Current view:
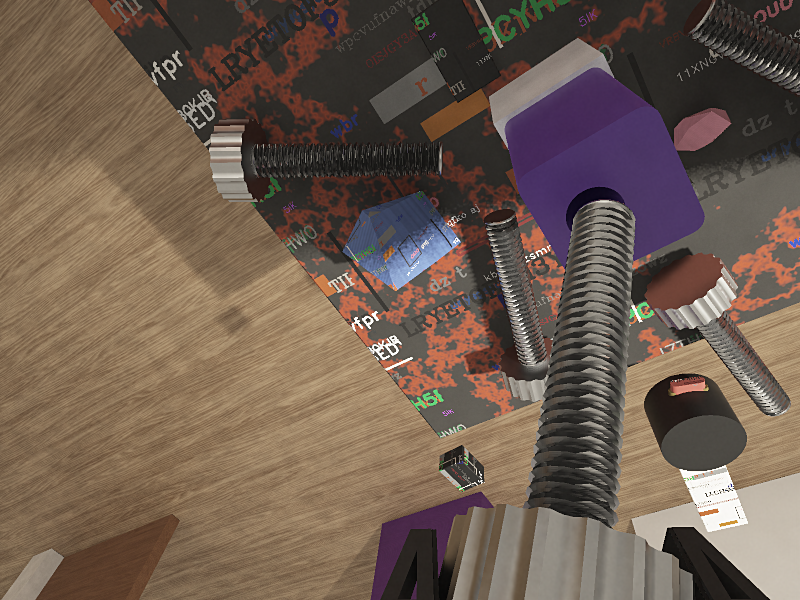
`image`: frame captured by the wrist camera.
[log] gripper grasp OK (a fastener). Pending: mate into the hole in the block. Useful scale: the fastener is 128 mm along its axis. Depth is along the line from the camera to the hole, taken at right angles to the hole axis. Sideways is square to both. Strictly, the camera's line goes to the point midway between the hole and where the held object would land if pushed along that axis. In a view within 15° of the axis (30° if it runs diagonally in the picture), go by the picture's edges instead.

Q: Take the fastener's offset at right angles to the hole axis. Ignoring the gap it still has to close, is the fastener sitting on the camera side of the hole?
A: Yes
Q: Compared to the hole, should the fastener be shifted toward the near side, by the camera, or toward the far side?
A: Toward the far side, 2.0 mm.
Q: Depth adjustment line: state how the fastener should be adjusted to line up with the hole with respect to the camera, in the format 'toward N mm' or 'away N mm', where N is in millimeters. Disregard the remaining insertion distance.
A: away 2.0 mm
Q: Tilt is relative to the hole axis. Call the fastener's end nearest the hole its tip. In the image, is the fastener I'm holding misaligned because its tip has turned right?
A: Yes
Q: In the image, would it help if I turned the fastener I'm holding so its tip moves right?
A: No
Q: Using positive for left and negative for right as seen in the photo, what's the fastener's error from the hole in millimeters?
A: -1.3 mm
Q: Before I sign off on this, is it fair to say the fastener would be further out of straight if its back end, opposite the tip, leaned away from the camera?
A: Yes
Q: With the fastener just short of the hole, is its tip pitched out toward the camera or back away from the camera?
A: Out toward the camera
